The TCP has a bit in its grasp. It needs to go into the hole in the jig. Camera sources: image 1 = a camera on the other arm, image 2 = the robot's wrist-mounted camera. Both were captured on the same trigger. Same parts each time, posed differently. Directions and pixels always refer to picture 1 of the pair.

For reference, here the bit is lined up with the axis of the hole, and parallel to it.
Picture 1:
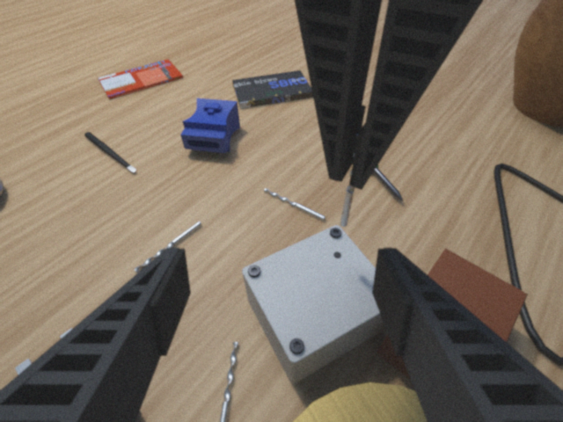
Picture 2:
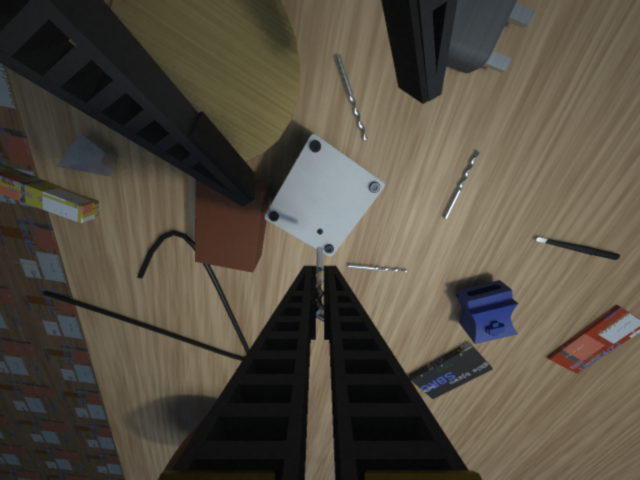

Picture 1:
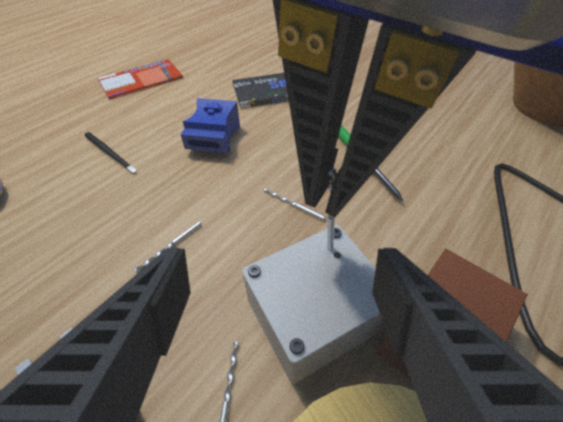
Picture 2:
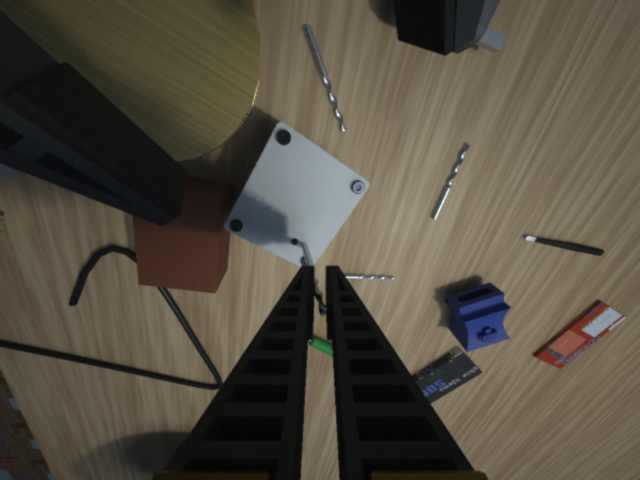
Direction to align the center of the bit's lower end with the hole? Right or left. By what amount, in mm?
Right, 5 mm
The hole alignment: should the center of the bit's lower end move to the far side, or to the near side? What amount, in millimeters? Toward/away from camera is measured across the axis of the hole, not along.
Near side, 4 mm
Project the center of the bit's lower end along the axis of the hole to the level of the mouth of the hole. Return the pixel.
(330, 247)
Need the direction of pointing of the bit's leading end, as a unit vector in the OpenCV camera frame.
[0.08, 0.73, 0.68]

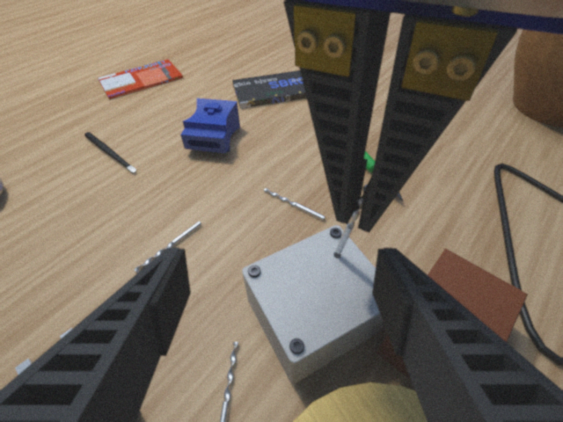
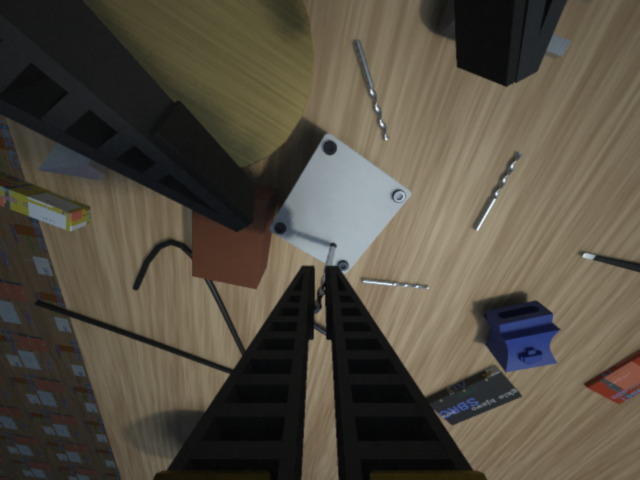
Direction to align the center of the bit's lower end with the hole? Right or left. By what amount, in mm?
0 mm
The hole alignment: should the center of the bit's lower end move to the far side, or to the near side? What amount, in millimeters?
0 mm
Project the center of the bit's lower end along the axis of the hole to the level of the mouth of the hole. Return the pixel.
(337, 255)
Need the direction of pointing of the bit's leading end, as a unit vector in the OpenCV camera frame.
[-0.10, 0.61, 0.79]

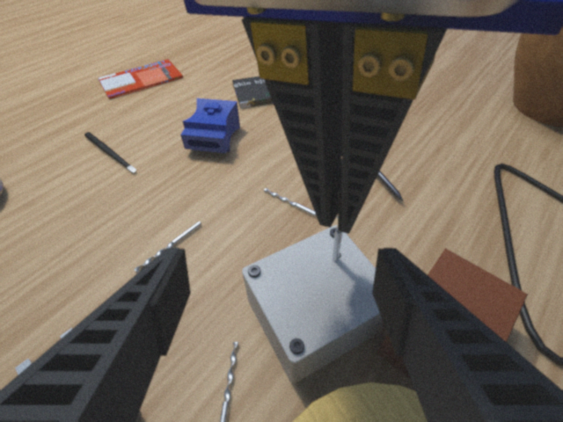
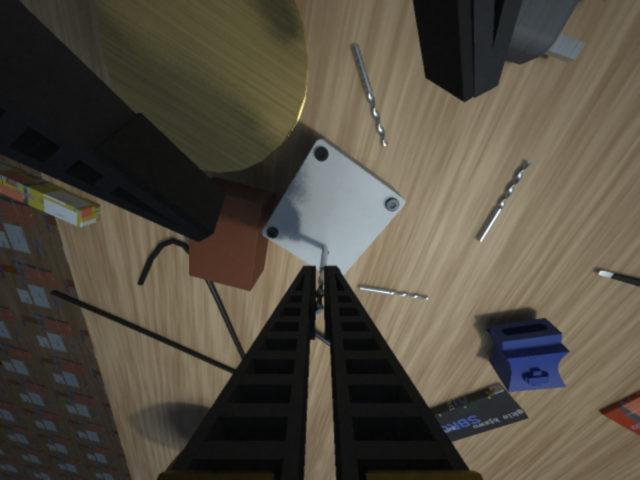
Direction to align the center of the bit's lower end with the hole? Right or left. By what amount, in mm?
Right, 1 mm
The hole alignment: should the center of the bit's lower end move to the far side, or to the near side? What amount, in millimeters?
Far side, 3 mm
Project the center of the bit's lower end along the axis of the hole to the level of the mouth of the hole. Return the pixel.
(335, 258)
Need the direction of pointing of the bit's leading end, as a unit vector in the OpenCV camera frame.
[0.05, 0.67, 0.74]

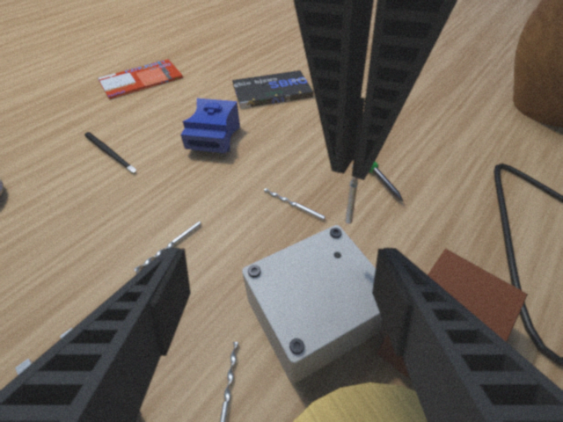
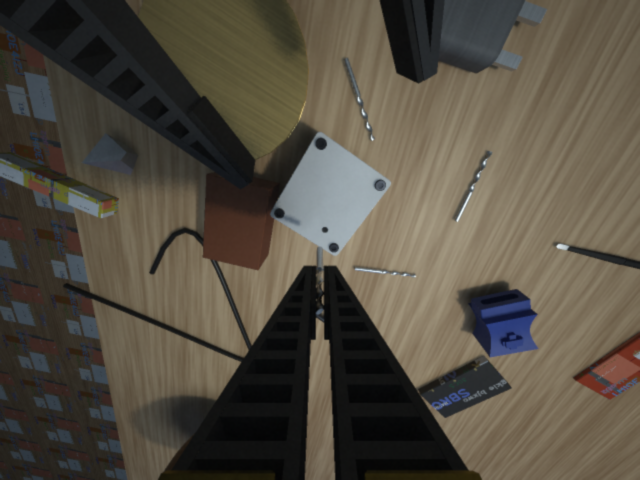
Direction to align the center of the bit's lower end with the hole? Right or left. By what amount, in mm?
Left, 2 mm
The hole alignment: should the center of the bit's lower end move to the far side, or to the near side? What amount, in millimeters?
Near side, 2 mm
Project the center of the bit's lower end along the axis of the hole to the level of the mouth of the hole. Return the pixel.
(342, 252)
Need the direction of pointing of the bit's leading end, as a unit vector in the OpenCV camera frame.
[0.05, 0.71, 0.70]
